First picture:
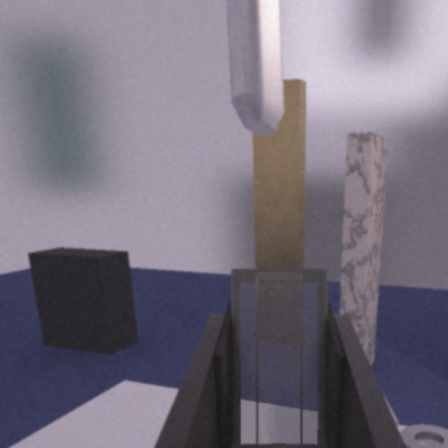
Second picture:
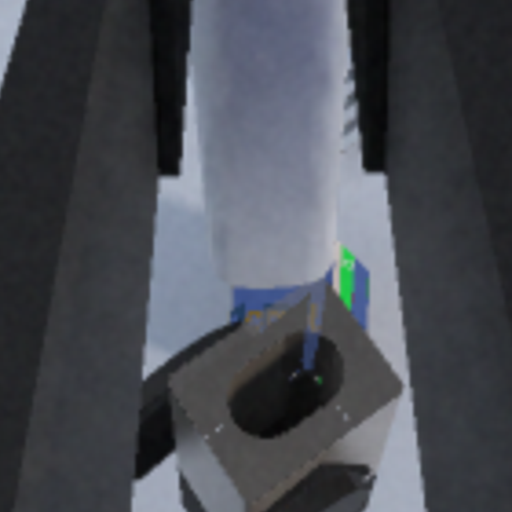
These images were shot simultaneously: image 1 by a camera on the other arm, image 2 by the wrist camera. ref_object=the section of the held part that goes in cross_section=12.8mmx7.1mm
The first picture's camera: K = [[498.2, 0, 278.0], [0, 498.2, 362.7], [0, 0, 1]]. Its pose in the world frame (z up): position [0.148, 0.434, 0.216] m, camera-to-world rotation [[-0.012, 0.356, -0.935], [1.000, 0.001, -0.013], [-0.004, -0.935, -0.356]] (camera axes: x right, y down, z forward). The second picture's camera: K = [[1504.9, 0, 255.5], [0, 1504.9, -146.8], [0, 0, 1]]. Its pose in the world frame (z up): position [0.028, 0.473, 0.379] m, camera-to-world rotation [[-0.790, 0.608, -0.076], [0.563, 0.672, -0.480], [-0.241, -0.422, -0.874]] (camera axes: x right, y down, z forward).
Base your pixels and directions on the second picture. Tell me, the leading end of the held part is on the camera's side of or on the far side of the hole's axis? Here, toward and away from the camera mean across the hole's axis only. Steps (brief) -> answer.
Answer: The second picture: leading end at (272, 268), hole at (286, 383)
The first picture: leading end at (259, 128), hole at (279, 276)
Let g be the gap along the axis, d the offset away from the second picture's camera, and s the offset to the right in the second picture
s ≈ -2.6 mm
In the second picture it looks 11.0 mm out along the axis: 0.29 g + 0.96 d + 0.02 s = 11.0
In the first picture it looks 28.6 mm out along the axis: 0.99 g - 0.08 d - 0.09 s = 28.6
Solving: g = 28.9 mm, d = 2.8 mm
Answer: far side

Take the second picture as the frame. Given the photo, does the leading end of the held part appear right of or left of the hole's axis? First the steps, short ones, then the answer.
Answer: Leading end at (272, 268), hole at (286, 383)
Gap along the axis ≈ 28.8 mm
Pushed straight in, it lands at (266, 357)
Its miss has a component of 21.7 px left
Scale that way ≈ 8.47 px/mm
Offset = 21.7 / 8.47 = 2.6 mm
Answer: left

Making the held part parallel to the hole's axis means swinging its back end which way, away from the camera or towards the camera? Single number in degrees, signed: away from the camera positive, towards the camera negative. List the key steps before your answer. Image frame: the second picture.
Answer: Leading end at (272, 268)
50 mm back along its center line: (268, 7)
If it were straight, that would be at (287, 28)
The difference has a component of 19.7 px away from the camera
At about 11.35 px/mm, that's 19.7 / 11.35 = 1.7 mm
Its back end leans asin(1.7 / 50) = 2° that way, so its leading end points towards the camera
Answer: -2

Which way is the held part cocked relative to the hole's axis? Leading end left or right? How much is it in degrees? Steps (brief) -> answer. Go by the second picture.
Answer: Leading end at (272, 268)
50 mm back along its center line: (268, 7)
If it were straight, that would be at (287, 28)
The difference has a component of 20.4 px left
At about 13.02 px/mm, that's 20.4 / 13.02 = 1.6 mm
Its back end leans asin(1.6 / 50) = 2° that way, so its leading end points right
Answer: right, 2°

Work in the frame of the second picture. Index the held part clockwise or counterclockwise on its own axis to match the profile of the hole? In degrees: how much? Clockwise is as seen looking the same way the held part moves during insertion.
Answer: counterclockwise, 32°
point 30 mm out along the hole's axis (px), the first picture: (279, 122)
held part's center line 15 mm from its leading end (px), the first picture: (255, 49)
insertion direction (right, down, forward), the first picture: [0.00, 1.00, 0.05]
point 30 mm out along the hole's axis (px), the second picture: (295, 293)
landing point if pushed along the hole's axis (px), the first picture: (259, 276)
